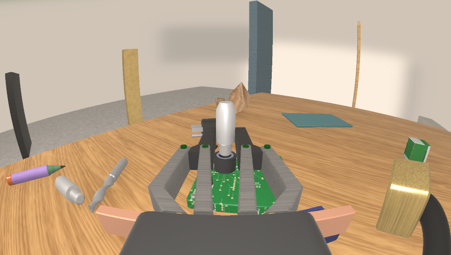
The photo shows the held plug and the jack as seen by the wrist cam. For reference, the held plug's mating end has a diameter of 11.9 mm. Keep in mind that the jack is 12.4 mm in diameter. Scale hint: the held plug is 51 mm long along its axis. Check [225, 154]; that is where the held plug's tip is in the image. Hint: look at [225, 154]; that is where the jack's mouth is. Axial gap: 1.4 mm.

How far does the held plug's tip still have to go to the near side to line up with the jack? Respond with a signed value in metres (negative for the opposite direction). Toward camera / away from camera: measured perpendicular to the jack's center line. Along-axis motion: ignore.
-0.0015
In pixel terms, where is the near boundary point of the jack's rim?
[225, 157]
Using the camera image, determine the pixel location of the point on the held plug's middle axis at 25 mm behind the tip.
[225, 130]
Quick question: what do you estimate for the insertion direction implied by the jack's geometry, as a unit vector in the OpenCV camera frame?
[-0.01, 0.95, 0.32]
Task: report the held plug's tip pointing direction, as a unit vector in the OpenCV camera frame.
[-0.02, 0.94, 0.33]
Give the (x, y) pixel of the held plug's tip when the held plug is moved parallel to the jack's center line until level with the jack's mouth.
[225, 155]
